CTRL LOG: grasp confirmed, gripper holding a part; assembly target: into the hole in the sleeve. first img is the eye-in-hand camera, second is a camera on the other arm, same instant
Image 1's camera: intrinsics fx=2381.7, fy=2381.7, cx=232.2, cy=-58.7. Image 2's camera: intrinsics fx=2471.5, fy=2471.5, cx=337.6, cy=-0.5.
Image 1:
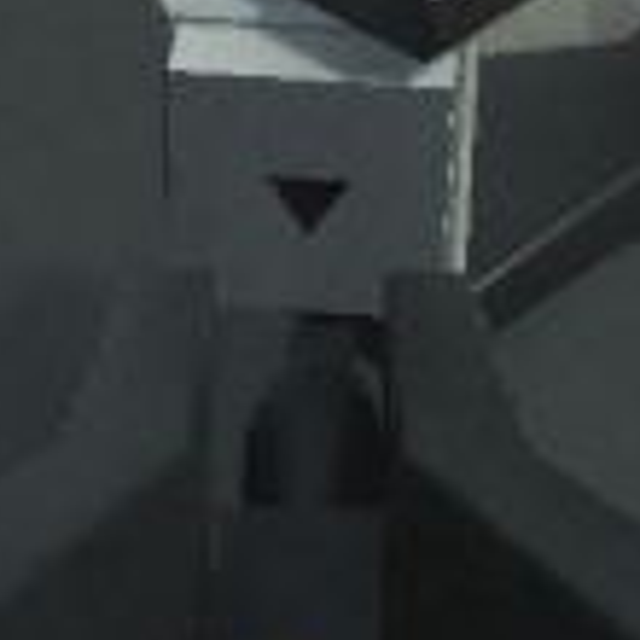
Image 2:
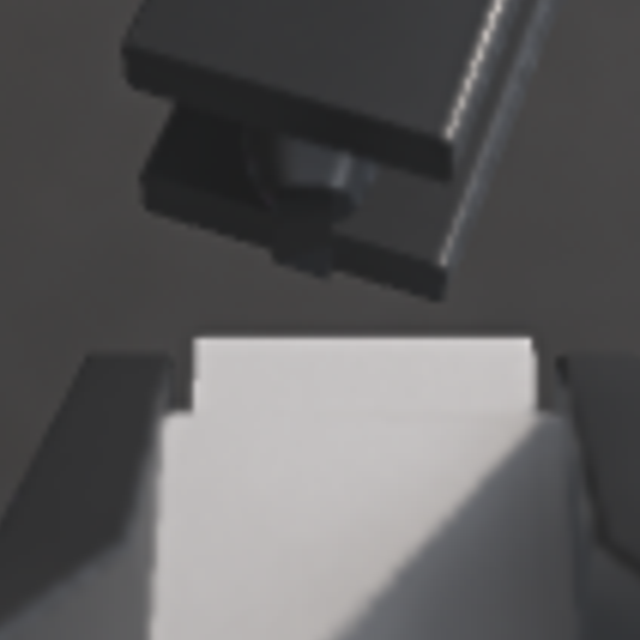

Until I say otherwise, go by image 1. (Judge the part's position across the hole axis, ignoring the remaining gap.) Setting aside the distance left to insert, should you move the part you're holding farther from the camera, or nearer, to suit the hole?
Nearer

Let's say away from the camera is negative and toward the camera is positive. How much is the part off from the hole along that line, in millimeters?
-3.2 mm

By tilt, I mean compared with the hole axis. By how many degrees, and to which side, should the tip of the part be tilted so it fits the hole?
1.9° to the right

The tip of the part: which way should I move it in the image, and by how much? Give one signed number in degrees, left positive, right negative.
-1.9°

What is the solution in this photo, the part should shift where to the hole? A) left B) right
A
